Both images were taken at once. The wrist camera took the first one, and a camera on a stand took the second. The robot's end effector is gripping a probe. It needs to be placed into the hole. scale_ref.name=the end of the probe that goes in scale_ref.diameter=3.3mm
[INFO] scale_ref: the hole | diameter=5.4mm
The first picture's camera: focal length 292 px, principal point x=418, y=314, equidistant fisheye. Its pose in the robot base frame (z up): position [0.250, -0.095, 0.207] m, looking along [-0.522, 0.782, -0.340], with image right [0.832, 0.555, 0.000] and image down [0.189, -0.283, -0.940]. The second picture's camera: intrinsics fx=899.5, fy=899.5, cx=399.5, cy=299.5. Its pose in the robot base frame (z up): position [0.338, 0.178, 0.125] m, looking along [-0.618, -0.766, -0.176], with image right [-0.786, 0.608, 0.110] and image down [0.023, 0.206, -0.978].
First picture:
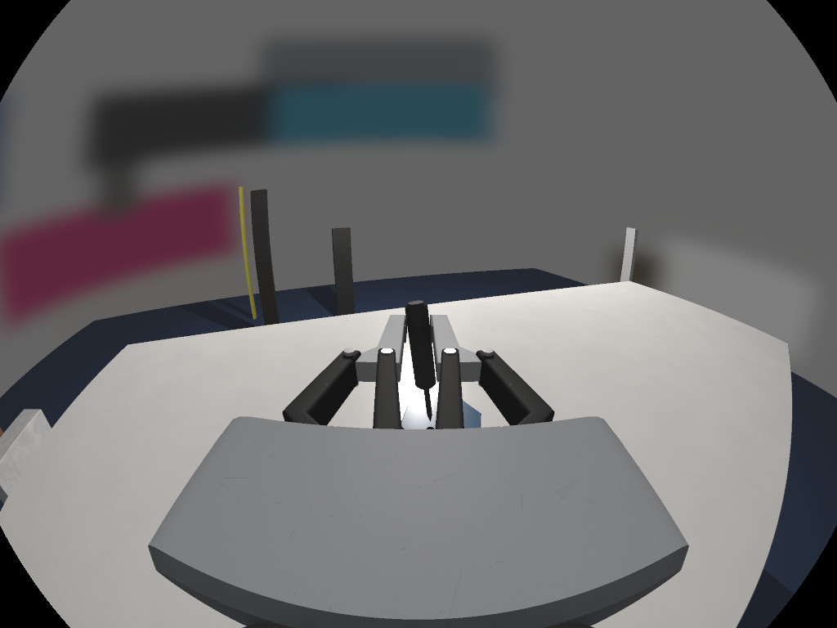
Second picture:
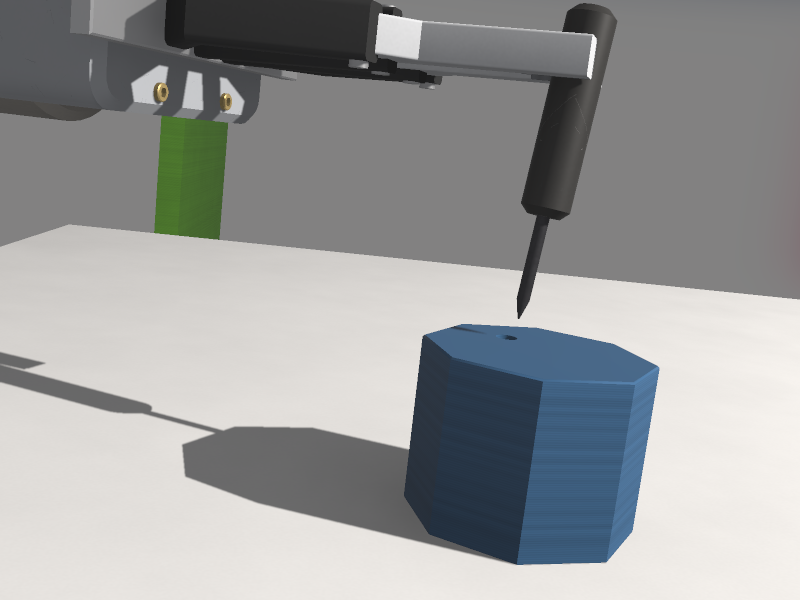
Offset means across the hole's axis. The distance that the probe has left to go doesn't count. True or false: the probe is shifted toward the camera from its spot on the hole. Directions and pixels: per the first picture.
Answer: False
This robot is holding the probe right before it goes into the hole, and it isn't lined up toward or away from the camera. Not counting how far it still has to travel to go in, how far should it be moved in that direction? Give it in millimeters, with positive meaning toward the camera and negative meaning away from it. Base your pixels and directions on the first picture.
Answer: +2.3 mm
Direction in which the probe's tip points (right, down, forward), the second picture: [-0.22, 0.97, 0.09]
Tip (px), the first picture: x=430, y=421
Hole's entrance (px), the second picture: x=506, y=337
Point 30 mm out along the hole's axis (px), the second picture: x=522, y=217
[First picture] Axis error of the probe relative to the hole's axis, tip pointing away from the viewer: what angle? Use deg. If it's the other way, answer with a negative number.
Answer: -4
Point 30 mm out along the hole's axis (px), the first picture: x=431, y=391
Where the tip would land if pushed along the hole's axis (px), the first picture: x=430, y=427
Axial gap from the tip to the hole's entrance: 5.1 mm
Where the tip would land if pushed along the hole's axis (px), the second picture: x=515, y=338
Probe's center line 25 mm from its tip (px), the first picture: x=426, y=387
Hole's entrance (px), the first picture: x=430, y=429
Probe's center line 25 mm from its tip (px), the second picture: x=542, y=219
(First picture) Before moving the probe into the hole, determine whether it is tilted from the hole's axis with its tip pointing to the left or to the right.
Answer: Right
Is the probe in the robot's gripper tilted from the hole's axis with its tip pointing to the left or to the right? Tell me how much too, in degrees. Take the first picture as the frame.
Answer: 7° right
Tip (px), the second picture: x=518, y=318
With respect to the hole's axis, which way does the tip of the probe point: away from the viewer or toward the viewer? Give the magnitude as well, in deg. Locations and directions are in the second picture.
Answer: 6° toward
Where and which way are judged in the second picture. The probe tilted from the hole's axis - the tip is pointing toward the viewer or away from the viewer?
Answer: Toward
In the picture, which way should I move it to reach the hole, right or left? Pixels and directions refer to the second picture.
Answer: left
